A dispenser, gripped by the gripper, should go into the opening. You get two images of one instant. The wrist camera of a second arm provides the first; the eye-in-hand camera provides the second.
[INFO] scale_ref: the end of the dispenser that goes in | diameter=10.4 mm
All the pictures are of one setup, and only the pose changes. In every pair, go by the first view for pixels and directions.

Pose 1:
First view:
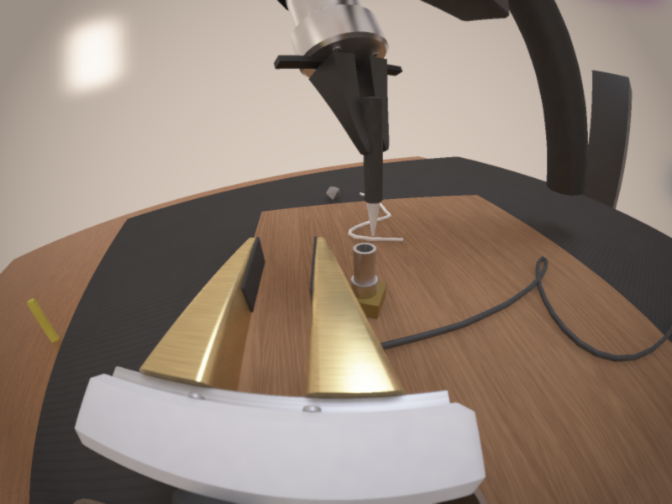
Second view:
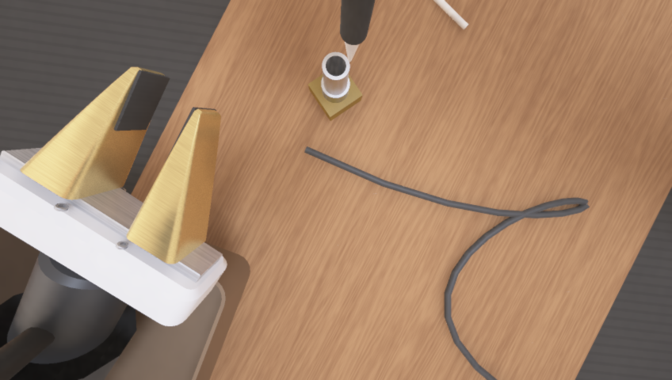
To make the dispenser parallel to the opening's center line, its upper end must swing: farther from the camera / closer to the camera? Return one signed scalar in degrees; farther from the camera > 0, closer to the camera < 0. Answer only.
0
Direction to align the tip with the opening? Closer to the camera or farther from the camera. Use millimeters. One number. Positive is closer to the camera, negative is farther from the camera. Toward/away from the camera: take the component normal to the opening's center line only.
5.4
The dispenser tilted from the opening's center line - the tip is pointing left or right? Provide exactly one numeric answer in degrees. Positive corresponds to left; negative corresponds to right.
0
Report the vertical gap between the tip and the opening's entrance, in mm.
8.4 mm

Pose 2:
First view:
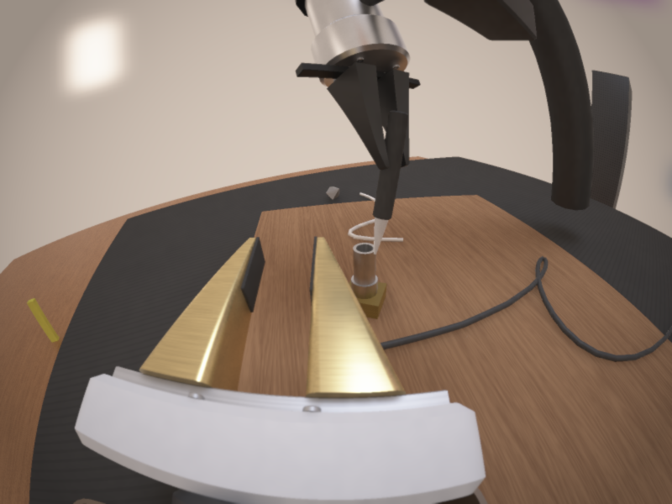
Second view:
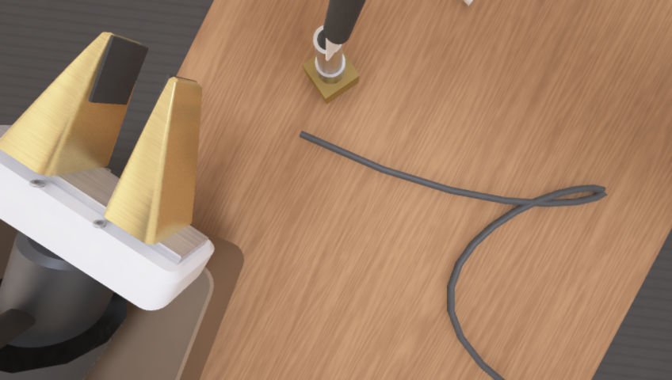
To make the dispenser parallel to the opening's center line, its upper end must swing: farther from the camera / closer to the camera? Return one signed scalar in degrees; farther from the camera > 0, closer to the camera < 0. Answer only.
-9
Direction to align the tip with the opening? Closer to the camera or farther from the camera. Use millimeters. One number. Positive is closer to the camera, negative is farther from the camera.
-9.4
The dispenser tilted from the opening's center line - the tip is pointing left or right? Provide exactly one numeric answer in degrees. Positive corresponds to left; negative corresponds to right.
9
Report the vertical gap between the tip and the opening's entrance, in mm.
0.4 mm

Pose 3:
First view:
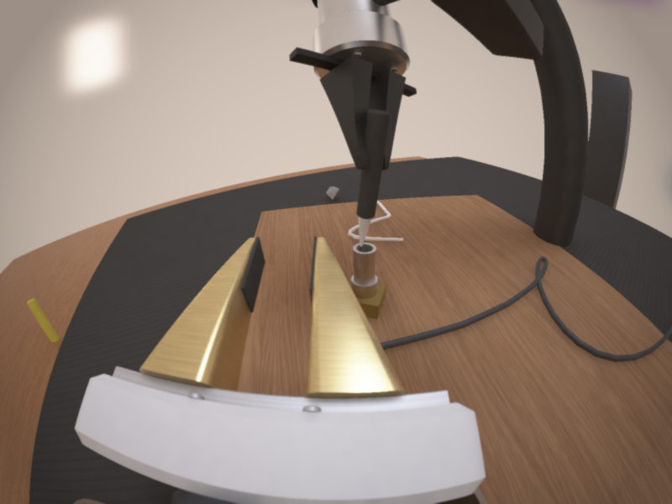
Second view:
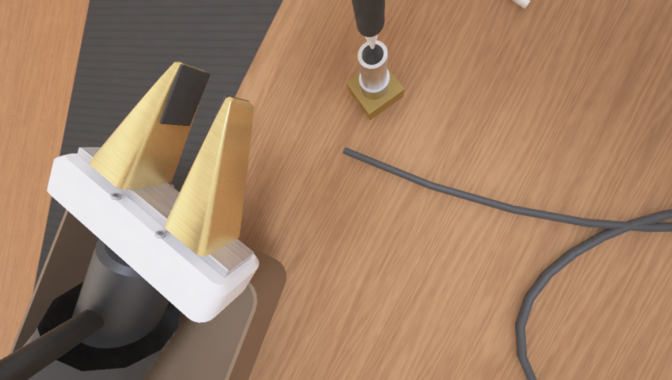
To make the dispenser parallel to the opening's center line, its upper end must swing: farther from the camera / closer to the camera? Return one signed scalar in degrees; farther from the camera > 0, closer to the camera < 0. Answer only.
8
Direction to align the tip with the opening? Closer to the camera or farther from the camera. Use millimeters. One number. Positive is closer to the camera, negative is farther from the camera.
3.3
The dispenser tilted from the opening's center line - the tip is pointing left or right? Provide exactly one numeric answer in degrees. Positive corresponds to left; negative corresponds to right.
7
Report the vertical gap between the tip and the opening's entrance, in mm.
0.3 mm

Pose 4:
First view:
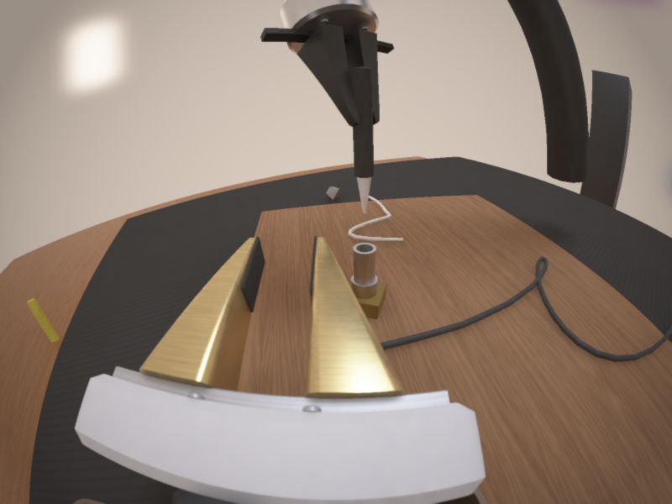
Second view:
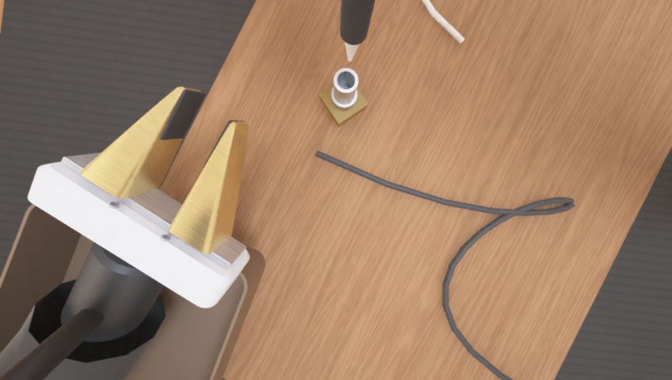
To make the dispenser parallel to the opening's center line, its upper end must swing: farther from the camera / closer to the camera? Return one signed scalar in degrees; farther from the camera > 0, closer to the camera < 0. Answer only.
0
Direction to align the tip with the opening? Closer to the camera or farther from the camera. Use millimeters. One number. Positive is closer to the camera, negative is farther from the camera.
1.3
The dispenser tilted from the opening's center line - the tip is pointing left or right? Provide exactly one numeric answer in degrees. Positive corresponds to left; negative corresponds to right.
0
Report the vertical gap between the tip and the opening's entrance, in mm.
28.4 mm

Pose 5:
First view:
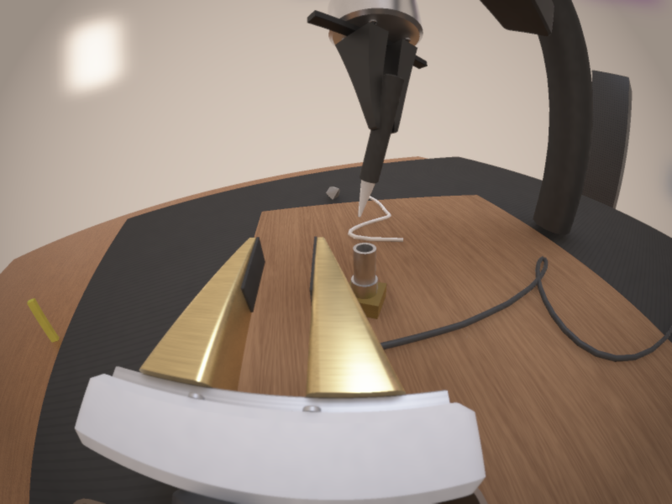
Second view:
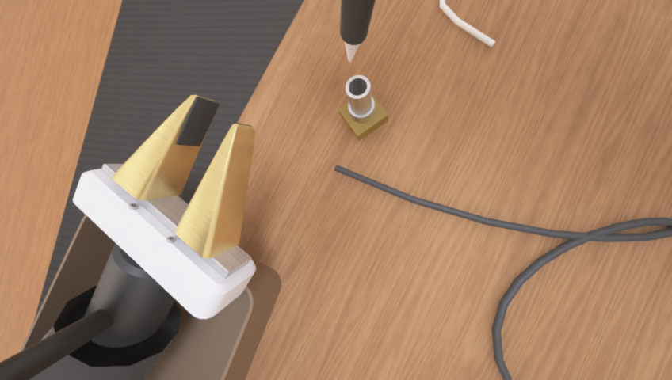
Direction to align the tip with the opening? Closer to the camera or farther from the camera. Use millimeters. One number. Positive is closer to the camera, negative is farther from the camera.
1.0
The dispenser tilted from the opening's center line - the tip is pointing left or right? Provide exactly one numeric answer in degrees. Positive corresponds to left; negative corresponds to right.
14
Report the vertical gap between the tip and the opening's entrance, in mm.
26.1 mm

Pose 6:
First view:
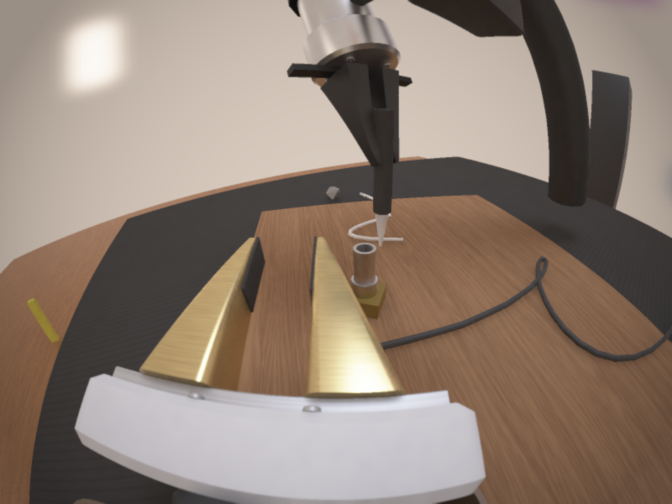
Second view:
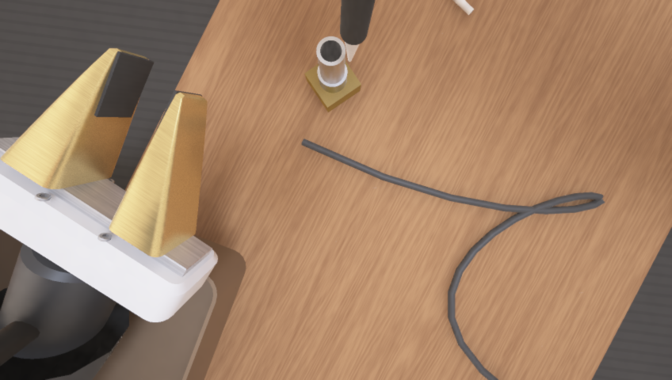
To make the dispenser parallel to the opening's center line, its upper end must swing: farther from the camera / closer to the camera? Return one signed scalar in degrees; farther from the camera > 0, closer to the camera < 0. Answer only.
-1
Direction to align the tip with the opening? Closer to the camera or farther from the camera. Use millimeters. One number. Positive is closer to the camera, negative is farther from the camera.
3.6
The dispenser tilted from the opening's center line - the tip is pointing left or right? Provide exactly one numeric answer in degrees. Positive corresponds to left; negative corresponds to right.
1
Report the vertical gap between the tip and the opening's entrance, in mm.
0.2 mm
